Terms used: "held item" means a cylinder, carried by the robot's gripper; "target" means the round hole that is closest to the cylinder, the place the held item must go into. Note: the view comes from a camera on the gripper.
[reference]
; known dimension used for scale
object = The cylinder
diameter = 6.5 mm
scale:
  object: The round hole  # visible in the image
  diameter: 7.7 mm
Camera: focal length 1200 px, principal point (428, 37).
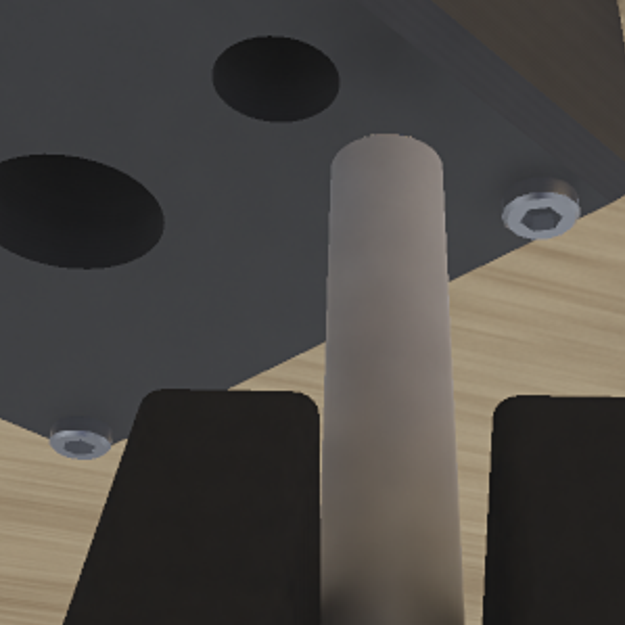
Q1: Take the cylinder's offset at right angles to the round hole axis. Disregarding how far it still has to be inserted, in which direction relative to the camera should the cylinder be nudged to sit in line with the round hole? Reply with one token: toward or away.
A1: toward

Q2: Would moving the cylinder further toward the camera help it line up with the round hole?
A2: Yes

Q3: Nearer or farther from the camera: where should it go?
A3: nearer

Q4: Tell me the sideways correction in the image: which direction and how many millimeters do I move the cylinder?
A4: Left, 6.9 mm

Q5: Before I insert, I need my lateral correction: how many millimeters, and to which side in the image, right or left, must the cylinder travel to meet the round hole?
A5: 6.9 mm, left

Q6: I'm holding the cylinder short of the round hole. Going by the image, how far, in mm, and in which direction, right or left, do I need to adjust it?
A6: 6.9 mm, left
